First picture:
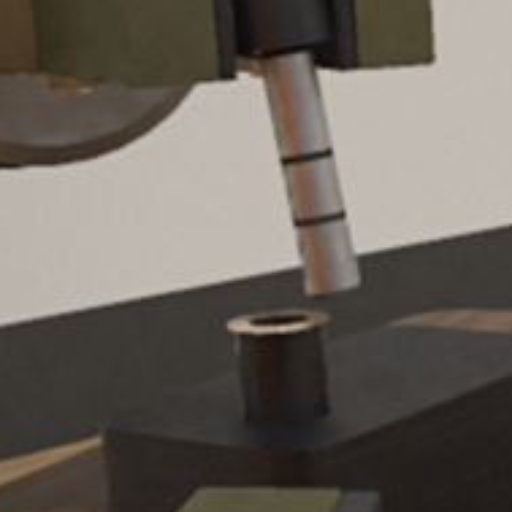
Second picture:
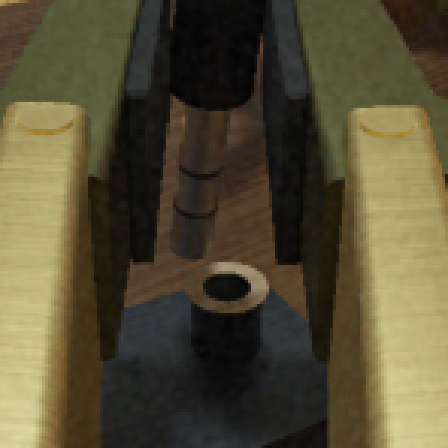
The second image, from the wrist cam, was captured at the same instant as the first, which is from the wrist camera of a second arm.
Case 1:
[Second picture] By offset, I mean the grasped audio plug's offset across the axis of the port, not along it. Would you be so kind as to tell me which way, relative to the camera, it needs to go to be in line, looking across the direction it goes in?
Toward the camera
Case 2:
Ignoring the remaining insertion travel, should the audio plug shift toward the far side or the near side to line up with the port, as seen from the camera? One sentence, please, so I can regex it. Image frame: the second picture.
It should shift toward the near side.
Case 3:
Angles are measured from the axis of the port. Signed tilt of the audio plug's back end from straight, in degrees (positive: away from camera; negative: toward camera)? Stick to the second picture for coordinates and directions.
-6°
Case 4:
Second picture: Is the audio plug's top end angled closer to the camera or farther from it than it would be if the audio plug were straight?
It's angled closer to the camera.
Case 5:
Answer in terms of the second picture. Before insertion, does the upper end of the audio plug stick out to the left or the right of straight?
right
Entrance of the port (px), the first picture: x=278, y=321
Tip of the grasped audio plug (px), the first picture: x=335, y=295
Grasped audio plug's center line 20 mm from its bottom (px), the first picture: x=301, y=131
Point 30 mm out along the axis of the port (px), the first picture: x=259, y=72
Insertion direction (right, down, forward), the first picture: [0.04, 0.99, 0.15]
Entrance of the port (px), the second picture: x=226, y=286
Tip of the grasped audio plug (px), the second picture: x=189, y=249
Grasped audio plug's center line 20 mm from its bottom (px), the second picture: x=202, y=146
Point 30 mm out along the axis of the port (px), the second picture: x=229, y=112
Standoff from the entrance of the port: 3.1 mm
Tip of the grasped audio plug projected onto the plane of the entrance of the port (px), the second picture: x=189, y=265
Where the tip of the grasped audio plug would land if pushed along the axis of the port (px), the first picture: x=337, y=321
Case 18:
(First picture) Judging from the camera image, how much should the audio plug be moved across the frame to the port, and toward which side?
6.8 mm toward the left
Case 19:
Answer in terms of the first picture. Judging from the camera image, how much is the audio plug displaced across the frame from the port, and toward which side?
6.8 mm toward the right
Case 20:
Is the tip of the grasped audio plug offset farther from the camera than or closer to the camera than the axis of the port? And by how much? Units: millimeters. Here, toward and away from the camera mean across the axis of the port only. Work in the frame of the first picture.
3.0 mm closer
